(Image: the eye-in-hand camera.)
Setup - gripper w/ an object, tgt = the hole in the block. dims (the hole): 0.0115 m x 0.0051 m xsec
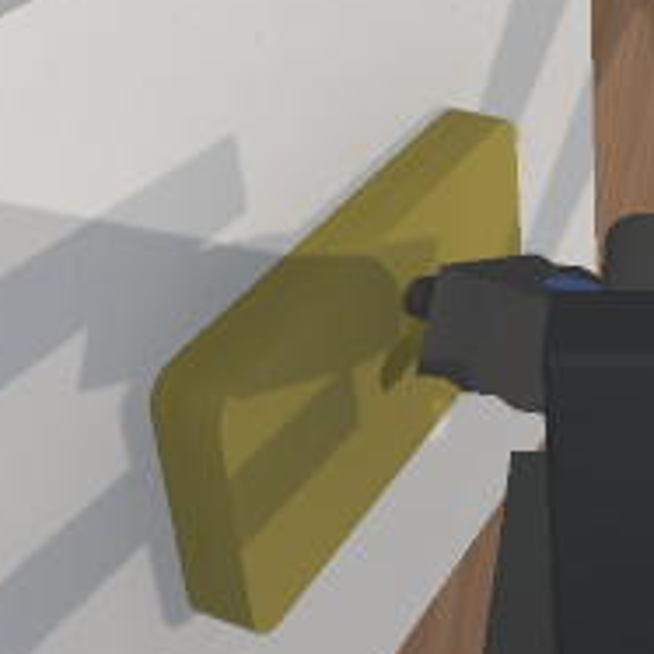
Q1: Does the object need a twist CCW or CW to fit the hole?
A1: It needs a 29° twist CCW.
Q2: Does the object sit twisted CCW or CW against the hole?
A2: It sits twisted 29° CW.
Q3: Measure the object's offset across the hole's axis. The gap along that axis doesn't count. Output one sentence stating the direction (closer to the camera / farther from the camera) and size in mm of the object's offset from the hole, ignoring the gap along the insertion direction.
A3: The object is 4.9 mm closer to the camera.
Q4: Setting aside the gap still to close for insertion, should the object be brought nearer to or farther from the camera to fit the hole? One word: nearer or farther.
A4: farther
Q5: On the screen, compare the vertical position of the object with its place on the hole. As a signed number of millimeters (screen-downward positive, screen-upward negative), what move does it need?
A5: +7.9 mm
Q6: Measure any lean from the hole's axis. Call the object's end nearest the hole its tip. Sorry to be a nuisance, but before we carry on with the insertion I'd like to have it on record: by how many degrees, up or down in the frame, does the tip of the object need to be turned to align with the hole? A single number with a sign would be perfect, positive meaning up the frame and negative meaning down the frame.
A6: -3°
